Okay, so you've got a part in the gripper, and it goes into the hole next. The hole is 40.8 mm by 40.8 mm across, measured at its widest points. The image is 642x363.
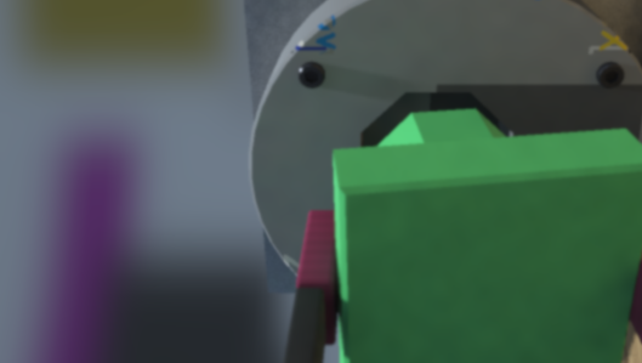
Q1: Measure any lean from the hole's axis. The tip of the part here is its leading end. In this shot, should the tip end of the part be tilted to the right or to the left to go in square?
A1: It should be tilted to the right.
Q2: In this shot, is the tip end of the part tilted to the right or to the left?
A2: It's tilted to the left.
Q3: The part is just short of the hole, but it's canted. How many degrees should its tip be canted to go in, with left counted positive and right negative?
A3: -8°
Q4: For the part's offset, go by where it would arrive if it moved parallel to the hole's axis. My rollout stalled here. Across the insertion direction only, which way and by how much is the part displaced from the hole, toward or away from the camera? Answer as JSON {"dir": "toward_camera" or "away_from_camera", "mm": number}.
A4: {"dir": "toward_camera", "mm": 1.3}
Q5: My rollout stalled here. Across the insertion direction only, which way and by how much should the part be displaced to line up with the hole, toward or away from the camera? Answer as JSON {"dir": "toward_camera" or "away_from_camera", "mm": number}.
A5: {"dir": "away_from_camera", "mm": 1.3}
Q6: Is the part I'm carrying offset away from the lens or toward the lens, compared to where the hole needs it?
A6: It's offset toward the lens.
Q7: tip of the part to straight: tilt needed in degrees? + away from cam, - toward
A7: +2°
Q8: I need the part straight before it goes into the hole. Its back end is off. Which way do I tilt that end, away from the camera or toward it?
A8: Toward the camera.
